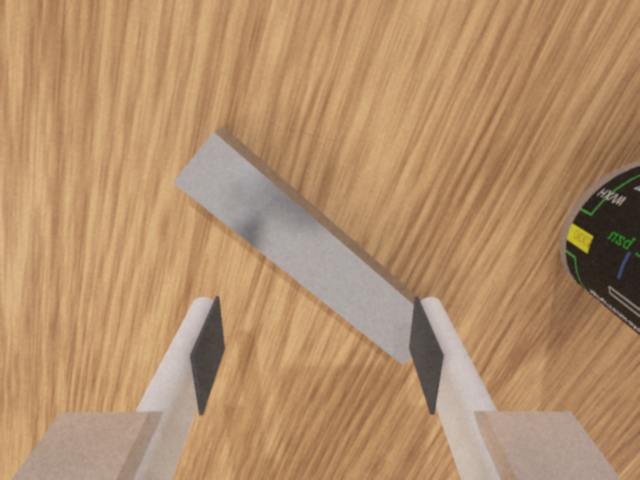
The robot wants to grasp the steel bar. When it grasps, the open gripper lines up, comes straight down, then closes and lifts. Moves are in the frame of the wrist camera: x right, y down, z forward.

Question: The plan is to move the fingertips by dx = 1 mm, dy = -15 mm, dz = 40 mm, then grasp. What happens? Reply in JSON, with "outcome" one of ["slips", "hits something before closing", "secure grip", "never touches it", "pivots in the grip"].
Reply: {"outcome": "hits something before closing"}

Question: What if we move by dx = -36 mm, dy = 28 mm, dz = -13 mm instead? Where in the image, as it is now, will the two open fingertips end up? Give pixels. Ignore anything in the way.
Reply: (98, 419) and (306, 419)

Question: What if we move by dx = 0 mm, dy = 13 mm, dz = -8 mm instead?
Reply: (216, 366) and (417, 366)

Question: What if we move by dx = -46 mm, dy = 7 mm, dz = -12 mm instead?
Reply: (69, 352) and (275, 352)
